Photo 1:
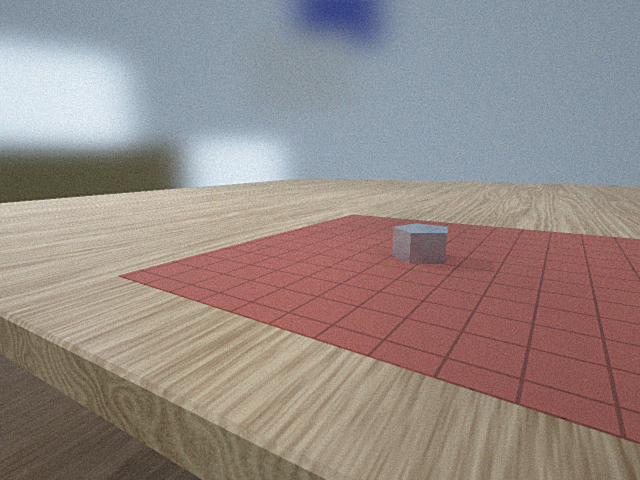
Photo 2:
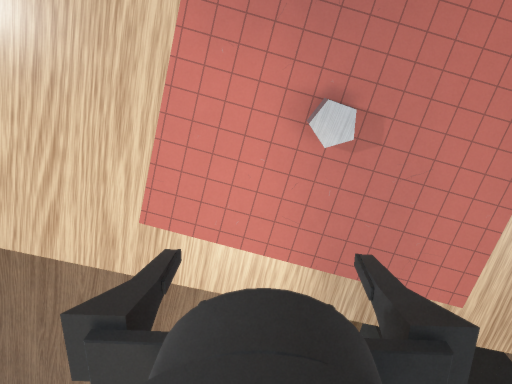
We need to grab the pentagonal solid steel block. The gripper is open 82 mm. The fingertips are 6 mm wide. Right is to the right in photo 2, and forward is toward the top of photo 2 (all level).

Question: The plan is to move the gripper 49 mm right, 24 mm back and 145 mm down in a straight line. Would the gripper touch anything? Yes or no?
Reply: No
